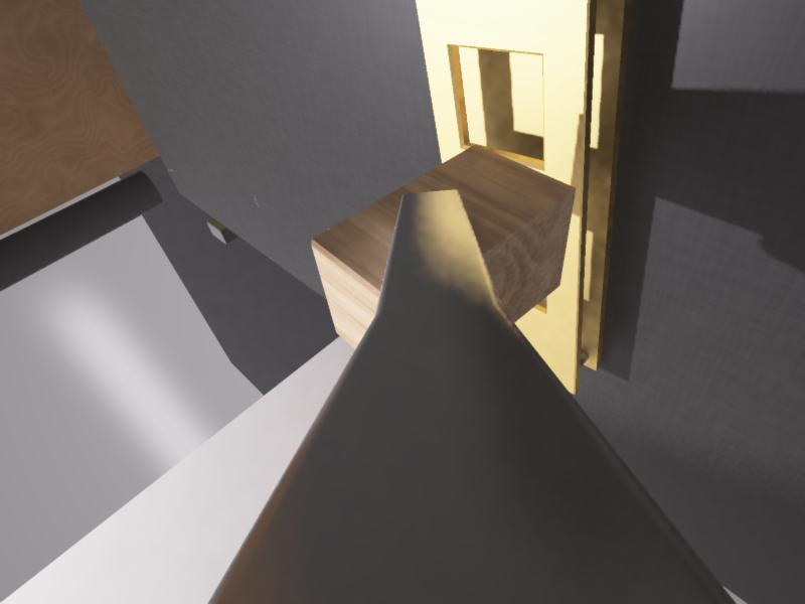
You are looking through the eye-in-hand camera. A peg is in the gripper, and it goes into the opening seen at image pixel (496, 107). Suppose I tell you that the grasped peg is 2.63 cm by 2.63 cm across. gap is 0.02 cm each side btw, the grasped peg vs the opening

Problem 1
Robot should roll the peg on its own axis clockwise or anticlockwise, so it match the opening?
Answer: anticlockwise

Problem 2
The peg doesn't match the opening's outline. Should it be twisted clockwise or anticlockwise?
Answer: anticlockwise

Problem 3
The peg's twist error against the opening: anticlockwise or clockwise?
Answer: The twist error is clockwise.

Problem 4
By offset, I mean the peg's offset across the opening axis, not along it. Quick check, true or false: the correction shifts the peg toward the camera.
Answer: False

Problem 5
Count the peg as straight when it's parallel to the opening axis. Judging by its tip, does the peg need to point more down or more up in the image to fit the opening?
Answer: up

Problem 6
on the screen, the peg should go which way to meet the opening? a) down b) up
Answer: b

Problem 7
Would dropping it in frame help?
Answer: No

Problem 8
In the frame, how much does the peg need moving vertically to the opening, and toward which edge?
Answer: 23.9 mm, toward the top edge
